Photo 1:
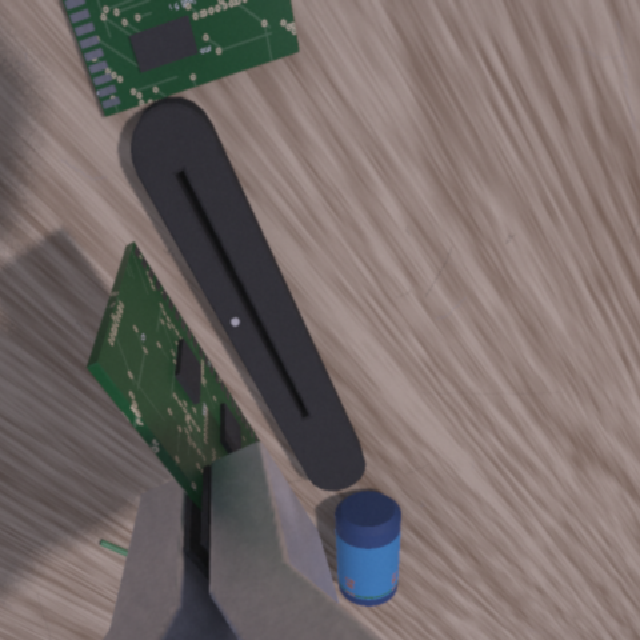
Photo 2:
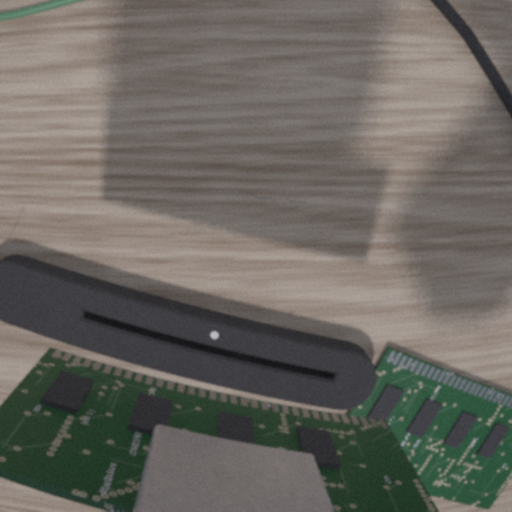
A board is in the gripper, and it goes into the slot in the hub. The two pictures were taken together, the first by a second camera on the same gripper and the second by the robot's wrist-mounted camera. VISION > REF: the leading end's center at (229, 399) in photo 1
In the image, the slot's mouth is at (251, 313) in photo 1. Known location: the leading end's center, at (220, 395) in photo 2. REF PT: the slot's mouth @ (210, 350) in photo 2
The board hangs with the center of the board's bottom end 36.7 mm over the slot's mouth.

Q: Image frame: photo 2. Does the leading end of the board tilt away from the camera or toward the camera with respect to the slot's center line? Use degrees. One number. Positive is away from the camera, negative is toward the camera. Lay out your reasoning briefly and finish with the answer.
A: If it were straight, the board would be seen about 26° from end-on
It's seen about 26° from end-on
Its tail end leans 26 - 26 = 0°
Answer: 0
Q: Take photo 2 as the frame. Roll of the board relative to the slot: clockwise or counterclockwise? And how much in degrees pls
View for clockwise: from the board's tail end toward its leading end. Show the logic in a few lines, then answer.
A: Across its leading end, its midline runs from (56, 352) to (378, 422)
Matched to the slot, that would run from (56, 349) to (377, 424)
So it's rolled about 1° counterclockwise
Answer: counterclockwise, 1°
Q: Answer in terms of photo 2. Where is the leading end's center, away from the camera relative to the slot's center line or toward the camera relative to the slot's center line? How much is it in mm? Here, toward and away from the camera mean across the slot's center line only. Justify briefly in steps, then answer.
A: Photo 2: leading end at (220, 395), slot at (210, 350)
Photo 1: leading end at (229, 399), slot at (251, 313)
Let g be the gap along the axis, d the offset away from photo 2's camera, and s the offset to the right in photo 2
s ≈ 2.7 mm
In photo 2 it looks 8.7 mm out along the axis: 0.37 g + 0.93 d - 0.02 s = 8.7
In photo 1 it looks 15.6 mm out along the axis: 0.41 g - 0.5 d - 0.76 s = 15.6
Solving: g = 36.7 mm, d = -5.2 mm
Answer: toward, 5.2 mm
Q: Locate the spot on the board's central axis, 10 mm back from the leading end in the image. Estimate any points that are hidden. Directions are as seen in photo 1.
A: (230, 427)
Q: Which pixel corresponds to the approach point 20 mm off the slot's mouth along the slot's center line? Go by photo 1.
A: (255, 352)
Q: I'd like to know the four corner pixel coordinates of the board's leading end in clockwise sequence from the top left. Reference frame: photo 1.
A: (130, 252), (138, 247), (300, 504), (294, 507)
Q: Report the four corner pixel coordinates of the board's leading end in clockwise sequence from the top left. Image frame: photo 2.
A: (56, 348), (380, 418), (377, 425), (55, 355)
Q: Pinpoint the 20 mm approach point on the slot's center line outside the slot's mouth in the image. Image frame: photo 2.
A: (207, 382)
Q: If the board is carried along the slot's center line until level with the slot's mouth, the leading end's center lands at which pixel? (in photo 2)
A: (221, 331)
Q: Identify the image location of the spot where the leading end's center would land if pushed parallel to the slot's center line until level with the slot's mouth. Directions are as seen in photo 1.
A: (227, 318)
